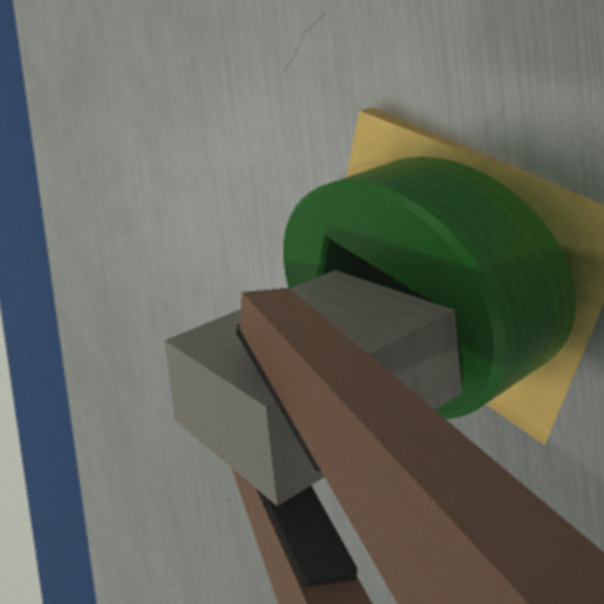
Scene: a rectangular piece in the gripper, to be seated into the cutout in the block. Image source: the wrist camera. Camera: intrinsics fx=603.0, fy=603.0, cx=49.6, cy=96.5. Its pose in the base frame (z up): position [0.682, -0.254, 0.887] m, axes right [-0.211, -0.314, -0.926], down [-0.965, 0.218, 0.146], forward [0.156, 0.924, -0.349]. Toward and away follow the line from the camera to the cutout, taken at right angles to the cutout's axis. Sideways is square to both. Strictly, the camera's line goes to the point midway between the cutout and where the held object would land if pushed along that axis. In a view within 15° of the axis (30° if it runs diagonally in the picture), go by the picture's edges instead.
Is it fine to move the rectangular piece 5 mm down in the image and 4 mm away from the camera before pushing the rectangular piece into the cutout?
No. That move goes the wrong way. Twist the rectangular piece 18° clockwise, as seen from its rear end. Shift the rectangular piece 5 mm up in the image and 4 mm away from the camera. Then push it straight in.
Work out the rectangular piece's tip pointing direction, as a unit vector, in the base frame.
[0.04, 0.06, -1.00]
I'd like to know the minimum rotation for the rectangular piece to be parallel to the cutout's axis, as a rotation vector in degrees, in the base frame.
[1, -1, 0]
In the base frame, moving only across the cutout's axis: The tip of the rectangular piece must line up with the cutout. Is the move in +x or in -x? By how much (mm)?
+x, 3 mm
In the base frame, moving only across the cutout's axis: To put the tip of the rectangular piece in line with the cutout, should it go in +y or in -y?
+y
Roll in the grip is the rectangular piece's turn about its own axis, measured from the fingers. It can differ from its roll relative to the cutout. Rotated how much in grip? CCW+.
+13°
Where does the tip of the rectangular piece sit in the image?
(392, 326)
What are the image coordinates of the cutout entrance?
(372, 304)
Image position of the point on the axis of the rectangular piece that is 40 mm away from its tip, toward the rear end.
(244, 399)
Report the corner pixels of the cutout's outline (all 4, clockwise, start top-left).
(327, 240), (441, 311), (422, 377), (315, 299)
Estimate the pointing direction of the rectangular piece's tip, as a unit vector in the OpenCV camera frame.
[0.89, -0.17, 0.41]
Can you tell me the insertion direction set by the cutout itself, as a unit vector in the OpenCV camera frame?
[0.89, -0.18, 0.43]
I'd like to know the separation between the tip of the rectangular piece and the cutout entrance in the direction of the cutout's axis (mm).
3 mm
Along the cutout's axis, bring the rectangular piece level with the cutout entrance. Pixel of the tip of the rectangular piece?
(401, 322)
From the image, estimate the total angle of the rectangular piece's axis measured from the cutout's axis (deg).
1°
